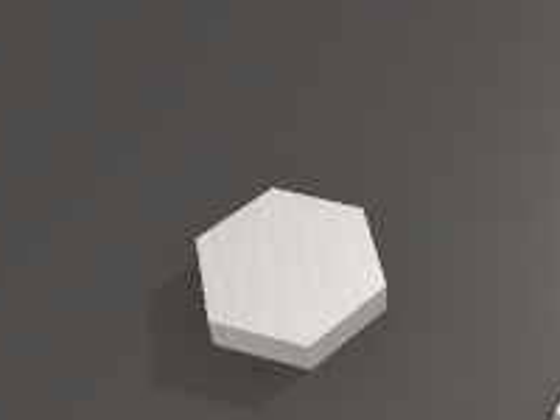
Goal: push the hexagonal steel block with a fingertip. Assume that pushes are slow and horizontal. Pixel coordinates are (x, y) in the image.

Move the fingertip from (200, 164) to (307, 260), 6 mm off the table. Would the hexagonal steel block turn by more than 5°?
Yes.
